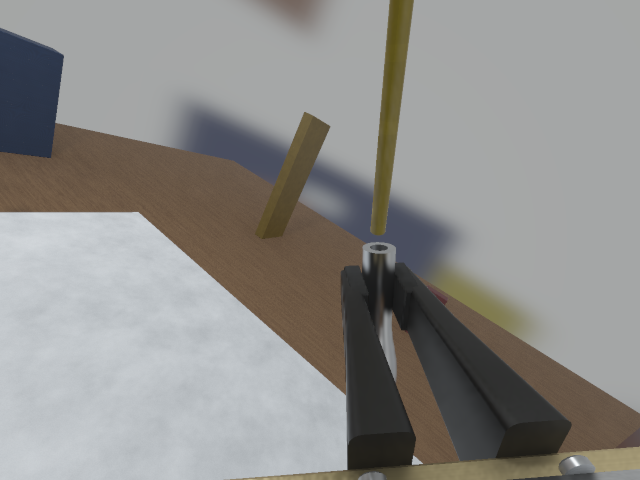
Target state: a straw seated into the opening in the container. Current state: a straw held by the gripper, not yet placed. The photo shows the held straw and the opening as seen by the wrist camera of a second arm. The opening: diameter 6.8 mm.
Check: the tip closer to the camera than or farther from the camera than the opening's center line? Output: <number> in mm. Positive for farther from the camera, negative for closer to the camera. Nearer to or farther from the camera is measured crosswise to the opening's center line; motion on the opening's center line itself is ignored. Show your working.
Tip at (377, 230), opening at (379, 247)
Gap along the axis ≈ 7.6 mm
Pushed straight in, it lands at (377, 251)
Its miss has a component of 3.5 px closer to the camera
Scale that way ≈ 0.94 px/mm
Offset = 3.5 / 0.94 = 3.7 mm
Answer: -3.7

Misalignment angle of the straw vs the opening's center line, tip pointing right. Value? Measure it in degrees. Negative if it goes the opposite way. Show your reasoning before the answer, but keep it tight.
Tip at (377, 230)
50 mm back along its center line: (394, 66)
If it were straight, that would be at (383, 70)
The difference has a component of 10.6 px right
At about 3.81 px/mm, that's 10.6 / 3.81 = 2.8 mm
Its rear end leans asin(2.8 / 50) = 3° that way, so its tip points left
Answer: -3

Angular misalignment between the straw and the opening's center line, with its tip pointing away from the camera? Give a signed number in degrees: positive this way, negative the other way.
20

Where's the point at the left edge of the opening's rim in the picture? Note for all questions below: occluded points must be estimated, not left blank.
(369, 247)

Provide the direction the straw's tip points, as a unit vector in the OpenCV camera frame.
[0.04, 0.78, 0.62]

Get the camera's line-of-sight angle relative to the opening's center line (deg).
70 deg
